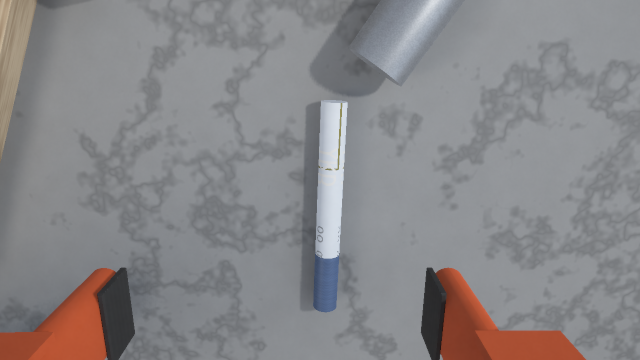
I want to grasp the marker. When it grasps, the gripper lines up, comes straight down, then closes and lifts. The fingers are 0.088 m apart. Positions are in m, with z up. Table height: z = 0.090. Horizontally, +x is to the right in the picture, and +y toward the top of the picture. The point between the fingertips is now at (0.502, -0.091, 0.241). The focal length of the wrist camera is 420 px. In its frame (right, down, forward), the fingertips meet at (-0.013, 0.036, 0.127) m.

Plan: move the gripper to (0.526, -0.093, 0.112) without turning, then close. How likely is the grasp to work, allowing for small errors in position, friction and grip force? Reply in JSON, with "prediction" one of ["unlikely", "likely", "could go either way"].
{"prediction": "unlikely"}

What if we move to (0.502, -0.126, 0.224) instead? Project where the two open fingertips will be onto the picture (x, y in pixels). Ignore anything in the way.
(162, 357) and (404, 356)

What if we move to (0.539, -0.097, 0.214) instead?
(265, 270) and (502, 270)

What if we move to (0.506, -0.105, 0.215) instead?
(175, 292) and (413, 292)

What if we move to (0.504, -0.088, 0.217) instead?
(163, 253) and (411, 253)
